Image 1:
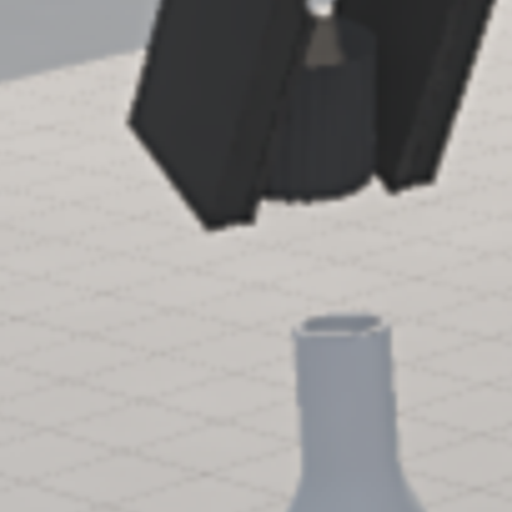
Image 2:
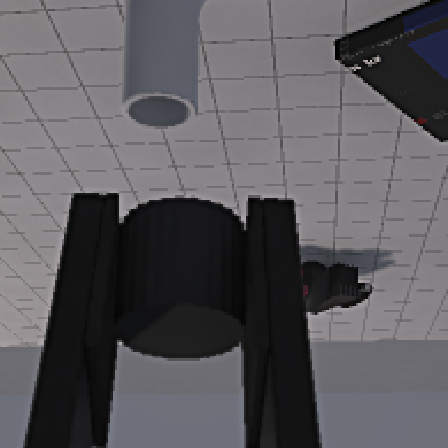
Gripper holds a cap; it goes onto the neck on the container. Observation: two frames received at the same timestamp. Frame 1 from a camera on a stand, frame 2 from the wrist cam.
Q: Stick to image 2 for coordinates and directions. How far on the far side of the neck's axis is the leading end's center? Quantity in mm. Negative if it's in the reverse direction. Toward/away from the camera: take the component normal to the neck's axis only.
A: 2

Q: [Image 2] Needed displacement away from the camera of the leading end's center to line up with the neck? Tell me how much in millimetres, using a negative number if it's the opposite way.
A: -2

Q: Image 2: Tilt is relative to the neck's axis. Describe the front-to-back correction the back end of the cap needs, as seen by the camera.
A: Leaning away from the camera

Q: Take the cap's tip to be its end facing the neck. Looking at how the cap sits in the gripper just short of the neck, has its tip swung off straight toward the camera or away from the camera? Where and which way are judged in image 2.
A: Its tip has swung 10° away from the camera.
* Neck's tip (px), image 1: (340, 323)
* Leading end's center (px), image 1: (291, 174)
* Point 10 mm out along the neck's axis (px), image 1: (334, 230)
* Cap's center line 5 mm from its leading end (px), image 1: (293, 129)
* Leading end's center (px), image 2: (182, 231)
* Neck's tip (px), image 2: (159, 112)
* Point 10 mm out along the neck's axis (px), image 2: (157, 180)
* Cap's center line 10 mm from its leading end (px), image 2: (180, 298)
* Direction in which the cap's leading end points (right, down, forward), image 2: [0.02, -0.91, 0.42]
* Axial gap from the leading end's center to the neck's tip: 16 mm
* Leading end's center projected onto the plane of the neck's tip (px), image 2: (185, 119)
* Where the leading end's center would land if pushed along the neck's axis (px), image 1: (302, 327)

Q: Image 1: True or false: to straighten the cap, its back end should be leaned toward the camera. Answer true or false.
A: false

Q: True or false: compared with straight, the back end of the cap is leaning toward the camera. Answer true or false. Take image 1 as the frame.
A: true
